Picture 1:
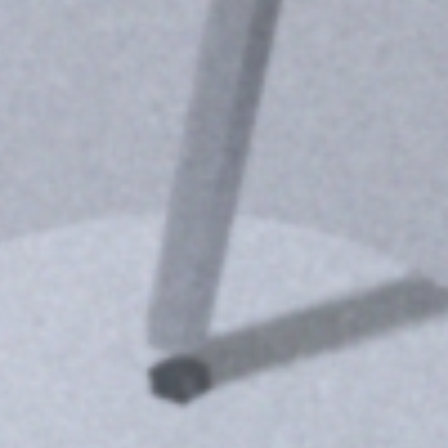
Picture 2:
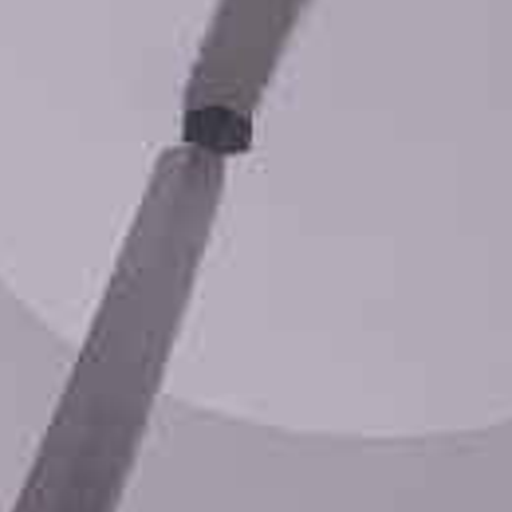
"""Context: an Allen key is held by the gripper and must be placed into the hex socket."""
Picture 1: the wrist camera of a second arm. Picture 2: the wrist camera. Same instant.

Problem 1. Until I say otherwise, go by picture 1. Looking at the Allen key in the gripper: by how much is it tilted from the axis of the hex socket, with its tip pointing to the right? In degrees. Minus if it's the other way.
-8

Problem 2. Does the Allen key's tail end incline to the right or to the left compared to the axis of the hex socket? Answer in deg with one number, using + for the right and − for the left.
8

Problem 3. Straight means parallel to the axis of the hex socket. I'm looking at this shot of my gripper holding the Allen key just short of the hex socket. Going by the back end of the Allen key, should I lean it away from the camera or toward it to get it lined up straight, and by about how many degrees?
Toward the camera, 9°

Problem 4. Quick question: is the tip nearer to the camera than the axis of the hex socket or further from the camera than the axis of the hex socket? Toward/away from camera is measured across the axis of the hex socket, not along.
further

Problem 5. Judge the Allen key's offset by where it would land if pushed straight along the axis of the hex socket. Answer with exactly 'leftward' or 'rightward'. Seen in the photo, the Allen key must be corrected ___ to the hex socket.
rightward

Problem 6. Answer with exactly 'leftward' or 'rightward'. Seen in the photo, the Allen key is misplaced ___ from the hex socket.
leftward

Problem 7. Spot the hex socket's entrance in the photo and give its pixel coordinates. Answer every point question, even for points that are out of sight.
(180, 378)

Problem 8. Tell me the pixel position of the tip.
(174, 338)

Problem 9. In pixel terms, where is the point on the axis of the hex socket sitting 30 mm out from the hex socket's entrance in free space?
(189, 127)

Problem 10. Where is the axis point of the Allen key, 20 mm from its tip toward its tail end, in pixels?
(213, 151)

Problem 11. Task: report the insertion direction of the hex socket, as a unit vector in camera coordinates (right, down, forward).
[-0.11, 0.75, 0.66]

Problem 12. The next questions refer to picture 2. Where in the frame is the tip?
(192, 169)

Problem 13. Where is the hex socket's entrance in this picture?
(216, 132)

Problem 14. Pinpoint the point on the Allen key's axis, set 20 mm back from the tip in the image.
(130, 343)

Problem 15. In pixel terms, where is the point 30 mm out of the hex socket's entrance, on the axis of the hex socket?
(139, 460)

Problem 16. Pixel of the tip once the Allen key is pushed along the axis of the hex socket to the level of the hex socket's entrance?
(202, 129)

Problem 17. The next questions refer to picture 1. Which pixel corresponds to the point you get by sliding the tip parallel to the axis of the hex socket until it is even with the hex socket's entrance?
(173, 370)

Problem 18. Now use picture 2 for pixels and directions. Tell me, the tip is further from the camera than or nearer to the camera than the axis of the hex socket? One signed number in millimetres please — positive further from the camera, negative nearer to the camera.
0.0
